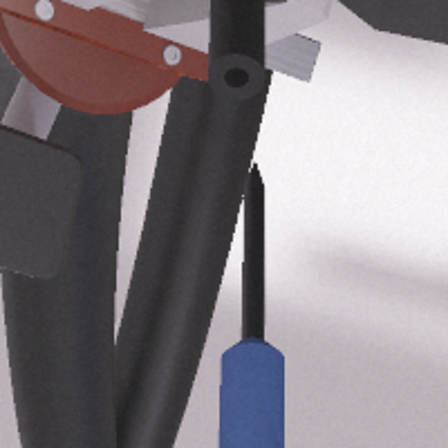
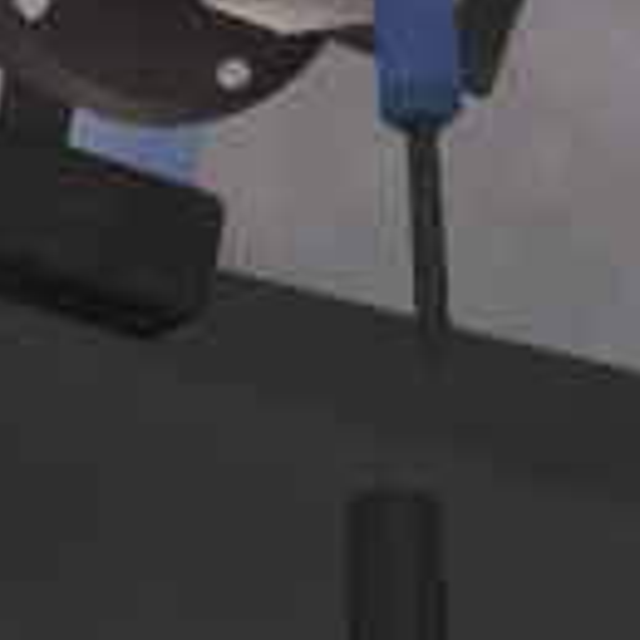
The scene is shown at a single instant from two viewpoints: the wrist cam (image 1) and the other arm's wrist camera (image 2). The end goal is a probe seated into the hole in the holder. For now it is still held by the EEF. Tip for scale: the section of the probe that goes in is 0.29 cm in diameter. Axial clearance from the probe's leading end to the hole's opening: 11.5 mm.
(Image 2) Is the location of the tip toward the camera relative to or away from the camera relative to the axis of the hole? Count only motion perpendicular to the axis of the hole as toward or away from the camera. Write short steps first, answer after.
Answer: Image 2: tip at [436, 378], hole at [394, 509]
Image 1: tip at [255, 162], hole at [236, 77]
Let g be the gap along the axis, d the offset away from image 2's camera, and s the offset to the right in image 2
s ≈ 3.9 mm
In image 2 it looks 10.8 mm out along the axis: 0.89 g - 0.46 d + 0.01 s = 10.8
In image 1 it looks 2.7 mm across the axis (right is positive): 0.52 d + 0.85 s = 2.7
Solving: g = 11.5 mm, d = -1.2 mm
Answer: toward
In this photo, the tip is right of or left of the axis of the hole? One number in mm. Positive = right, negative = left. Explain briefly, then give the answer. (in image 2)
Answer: Tip at [436, 378], hole at [394, 509]
Gap along the axis ≈ 11.5 mm
Pushed straight in, it lands at [442, 501]
Its miss has a component of 48.6 px right
Scale that way ≈ 12.52 px/mm
Offset = 48.6 / 12.52 = 3.9 mm
Answer: 3.9
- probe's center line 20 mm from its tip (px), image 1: [253, 289]
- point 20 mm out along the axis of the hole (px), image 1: [234, 199]
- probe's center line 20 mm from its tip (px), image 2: [425, 191]
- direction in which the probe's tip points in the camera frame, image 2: [0.00, 0.84, -0.55]
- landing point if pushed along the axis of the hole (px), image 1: [255, 95]
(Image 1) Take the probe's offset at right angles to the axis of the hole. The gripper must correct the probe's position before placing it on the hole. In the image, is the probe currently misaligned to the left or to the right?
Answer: To the right
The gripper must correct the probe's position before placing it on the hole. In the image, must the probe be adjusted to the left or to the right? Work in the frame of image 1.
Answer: To the left
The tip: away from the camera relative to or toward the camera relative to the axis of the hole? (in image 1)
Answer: away
